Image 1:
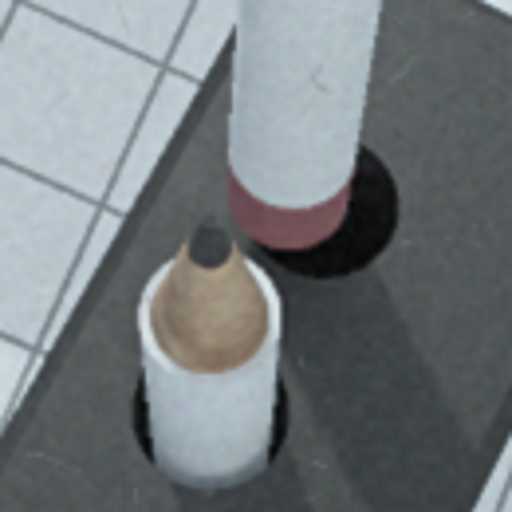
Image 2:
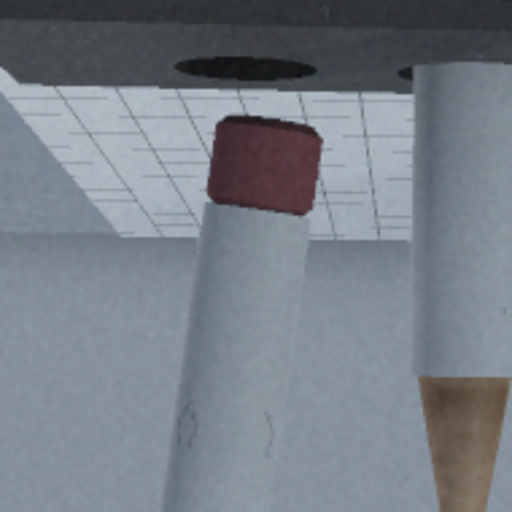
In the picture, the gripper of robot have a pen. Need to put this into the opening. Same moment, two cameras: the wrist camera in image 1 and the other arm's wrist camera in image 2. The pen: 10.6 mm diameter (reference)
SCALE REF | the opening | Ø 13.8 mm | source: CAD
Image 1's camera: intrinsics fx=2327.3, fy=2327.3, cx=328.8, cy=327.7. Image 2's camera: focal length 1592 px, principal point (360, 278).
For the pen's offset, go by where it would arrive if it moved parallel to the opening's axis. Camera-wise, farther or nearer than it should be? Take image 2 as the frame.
Farther

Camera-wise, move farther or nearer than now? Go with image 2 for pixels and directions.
Nearer

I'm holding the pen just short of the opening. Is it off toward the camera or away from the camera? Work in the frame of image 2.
It's off away from the camera.

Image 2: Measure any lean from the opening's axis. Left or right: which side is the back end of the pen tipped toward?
Left

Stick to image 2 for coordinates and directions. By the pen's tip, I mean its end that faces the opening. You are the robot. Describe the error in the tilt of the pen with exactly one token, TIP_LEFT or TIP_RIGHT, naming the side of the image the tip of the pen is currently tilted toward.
TIP_RIGHT

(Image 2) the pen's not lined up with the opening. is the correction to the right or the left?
to the left

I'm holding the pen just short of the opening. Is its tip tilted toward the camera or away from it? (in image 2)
Toward the camera.
